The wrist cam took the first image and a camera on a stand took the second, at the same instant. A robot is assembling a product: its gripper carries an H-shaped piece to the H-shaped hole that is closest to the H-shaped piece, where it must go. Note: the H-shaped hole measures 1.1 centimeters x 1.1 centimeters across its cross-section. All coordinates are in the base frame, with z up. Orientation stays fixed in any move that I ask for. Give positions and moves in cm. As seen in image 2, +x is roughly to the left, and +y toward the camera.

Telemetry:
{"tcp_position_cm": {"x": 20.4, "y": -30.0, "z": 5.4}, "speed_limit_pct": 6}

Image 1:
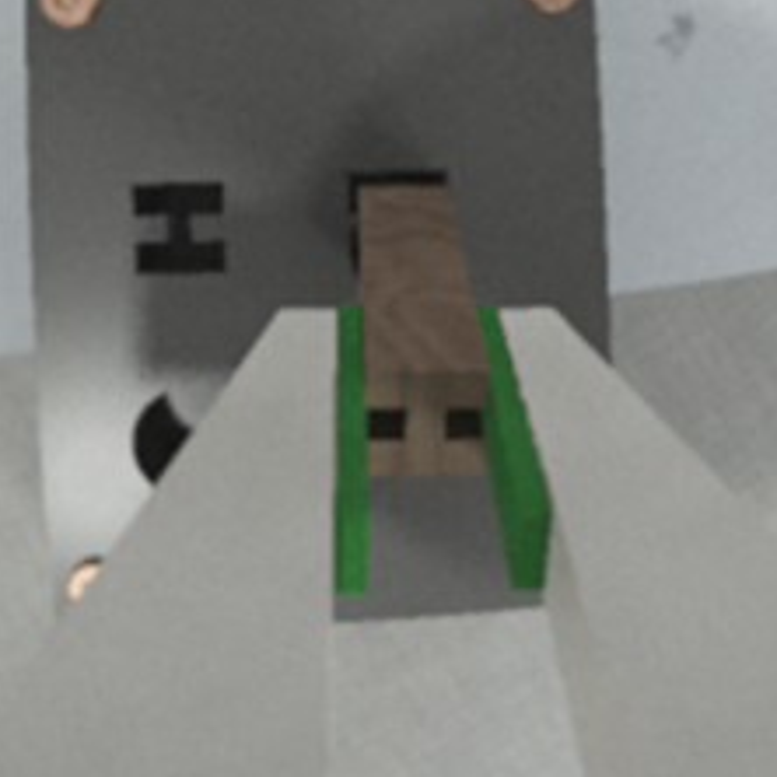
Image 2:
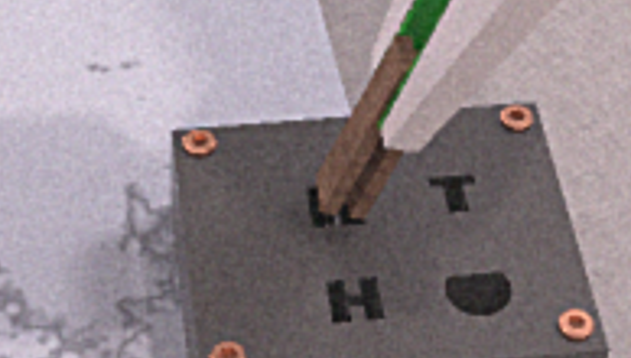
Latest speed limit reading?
6%
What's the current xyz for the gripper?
{"x": 20.4, "y": -30.0, "z": 5.4}
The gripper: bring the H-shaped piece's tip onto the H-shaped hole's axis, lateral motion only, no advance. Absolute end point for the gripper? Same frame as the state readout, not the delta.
{"x": 20.5, "y": -30.0, "z": 5.4}
